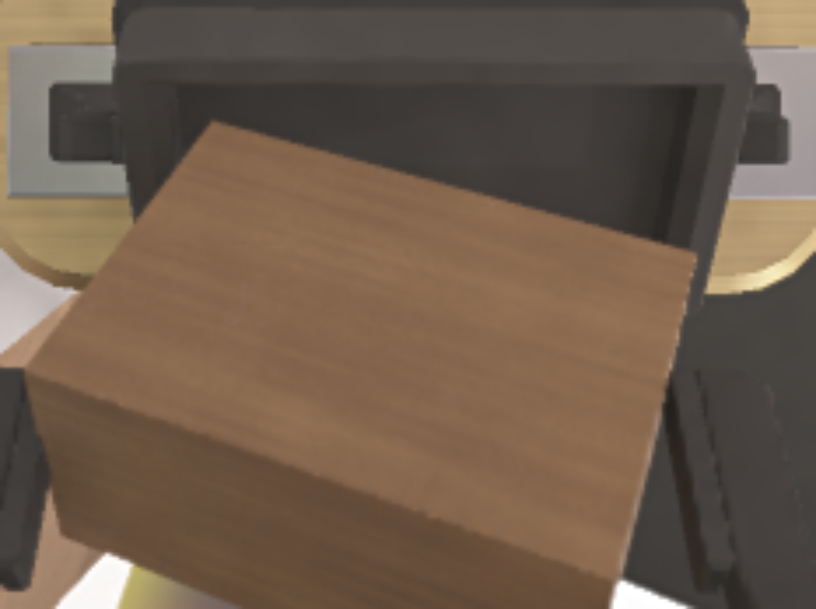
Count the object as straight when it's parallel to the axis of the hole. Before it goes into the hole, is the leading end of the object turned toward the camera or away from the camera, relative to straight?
away
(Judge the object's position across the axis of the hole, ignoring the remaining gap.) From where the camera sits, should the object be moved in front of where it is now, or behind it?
behind
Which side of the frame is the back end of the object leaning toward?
Left
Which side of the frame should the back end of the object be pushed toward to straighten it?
Right
